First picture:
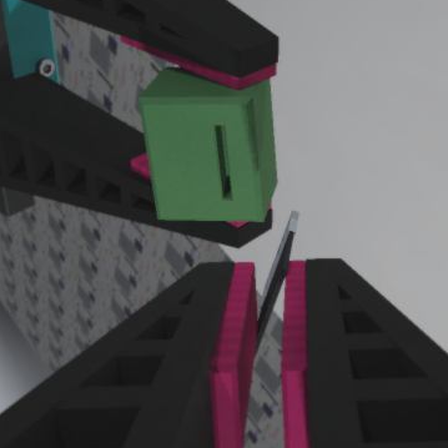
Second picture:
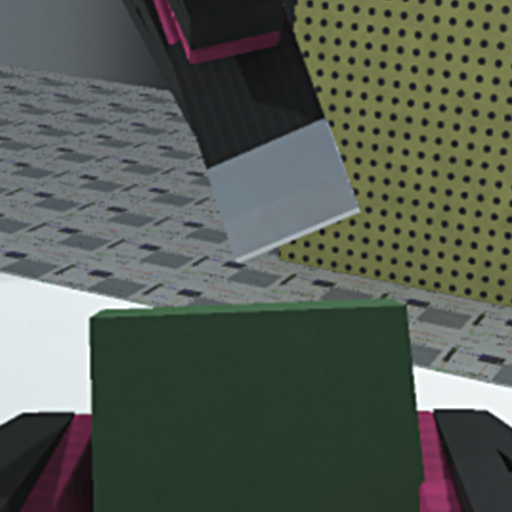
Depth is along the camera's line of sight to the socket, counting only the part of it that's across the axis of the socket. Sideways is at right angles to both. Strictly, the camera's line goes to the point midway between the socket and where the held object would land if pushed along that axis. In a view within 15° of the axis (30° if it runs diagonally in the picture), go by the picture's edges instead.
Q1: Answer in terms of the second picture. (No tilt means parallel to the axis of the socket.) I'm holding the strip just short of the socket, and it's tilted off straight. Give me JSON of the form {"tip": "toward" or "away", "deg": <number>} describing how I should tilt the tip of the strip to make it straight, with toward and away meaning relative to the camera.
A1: {"tip": "away", "deg": 4}

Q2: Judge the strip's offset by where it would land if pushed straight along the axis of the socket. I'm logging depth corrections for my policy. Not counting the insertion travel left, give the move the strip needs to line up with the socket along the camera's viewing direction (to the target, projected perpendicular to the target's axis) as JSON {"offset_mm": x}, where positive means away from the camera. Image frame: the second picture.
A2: {"offset_mm": -12.3}

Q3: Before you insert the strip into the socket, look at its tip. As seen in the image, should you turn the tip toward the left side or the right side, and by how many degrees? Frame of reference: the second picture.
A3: The left side, 13 degrees

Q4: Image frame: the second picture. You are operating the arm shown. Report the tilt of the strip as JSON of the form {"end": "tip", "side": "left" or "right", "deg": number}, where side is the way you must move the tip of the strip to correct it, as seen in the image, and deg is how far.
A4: {"end": "tip", "side": "left", "deg": 13}

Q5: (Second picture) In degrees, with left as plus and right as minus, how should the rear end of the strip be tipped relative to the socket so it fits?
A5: -13°

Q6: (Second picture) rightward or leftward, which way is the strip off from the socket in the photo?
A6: rightward

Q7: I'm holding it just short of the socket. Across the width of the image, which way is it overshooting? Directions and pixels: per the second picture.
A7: To the right.
